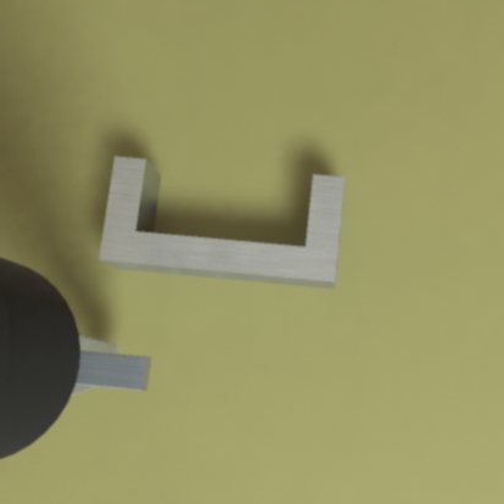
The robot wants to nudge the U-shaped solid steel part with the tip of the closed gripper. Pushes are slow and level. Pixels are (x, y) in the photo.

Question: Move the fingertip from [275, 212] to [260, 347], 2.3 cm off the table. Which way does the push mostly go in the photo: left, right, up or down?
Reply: down

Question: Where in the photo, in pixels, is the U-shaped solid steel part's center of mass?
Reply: [226, 240]

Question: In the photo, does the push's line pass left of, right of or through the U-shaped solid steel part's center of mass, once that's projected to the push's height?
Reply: Right of it

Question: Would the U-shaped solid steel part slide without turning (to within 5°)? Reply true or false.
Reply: false
